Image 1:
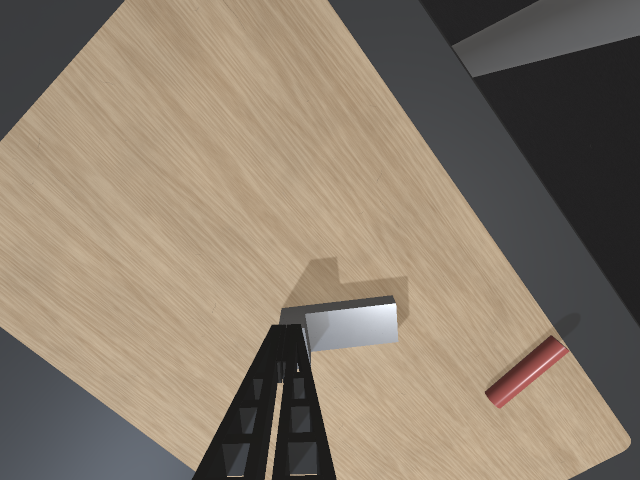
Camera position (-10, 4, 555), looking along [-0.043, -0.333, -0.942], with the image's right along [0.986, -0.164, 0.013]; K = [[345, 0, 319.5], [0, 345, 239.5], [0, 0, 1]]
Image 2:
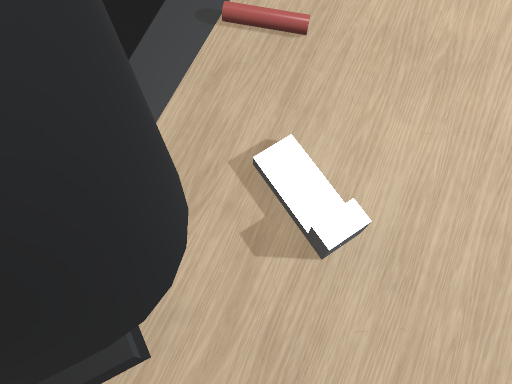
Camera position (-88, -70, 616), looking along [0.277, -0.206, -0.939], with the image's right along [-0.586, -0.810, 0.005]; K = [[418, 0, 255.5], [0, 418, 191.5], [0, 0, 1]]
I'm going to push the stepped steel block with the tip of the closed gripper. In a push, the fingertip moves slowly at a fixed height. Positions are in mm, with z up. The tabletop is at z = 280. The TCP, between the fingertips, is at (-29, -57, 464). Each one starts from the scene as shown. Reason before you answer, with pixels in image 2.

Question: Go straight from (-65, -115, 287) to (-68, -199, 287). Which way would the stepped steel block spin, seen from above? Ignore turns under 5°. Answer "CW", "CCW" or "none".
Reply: Center of mass: (313, 202)
Path: (283, 283) to (368, 226)
Looking along the push, its line passes 40 mm right of the center of mass.
Pushing on the right turns it counterclockwise.
Answer: CCW

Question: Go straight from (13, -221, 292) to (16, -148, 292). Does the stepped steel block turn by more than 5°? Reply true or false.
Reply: Center of mass: (313, 202)
Path: (327, 136) to (257, 179)
Looking along the push, its line passes 42 mm right of the center of mass.
Pushing on the right turns it counterclockwise.
Answer: true

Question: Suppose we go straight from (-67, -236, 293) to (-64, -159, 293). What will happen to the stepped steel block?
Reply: Center of mass: (313, 202)
Path: (403, 197) to (327, 248)
Looking along the push, its line passes 38 mm left of the center of mass.
Pushing on the left turns it clockwise.
Answer: It slides, and turns clockwise by about 30° (seen from above).

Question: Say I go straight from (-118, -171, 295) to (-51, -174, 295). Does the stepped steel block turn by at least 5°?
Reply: Center of mass: (313, 202)
Path: (386, 296) to (332, 223)
The line of the push goes through the center of mass.
That leaves almost no lever to turn it.
Answer: No.

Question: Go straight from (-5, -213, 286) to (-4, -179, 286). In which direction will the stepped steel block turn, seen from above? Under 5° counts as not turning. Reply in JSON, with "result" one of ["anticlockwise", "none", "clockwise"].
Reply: Center of mass: (313, 202)
Path: (332, 160) to (300, 180)
Looking along the push, its line passes 23 mm right of the center of mass.
Pushing on the right turns it counterclockwise.
Answer: {"result": "anticlockwise"}

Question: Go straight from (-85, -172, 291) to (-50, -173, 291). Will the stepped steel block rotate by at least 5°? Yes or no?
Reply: Center of mass: (313, 202)
Path: (356, 260) to (330, 225)
The line of the push goes through the center of mass.
That leaves almost no lever to turn it.
Answer: No
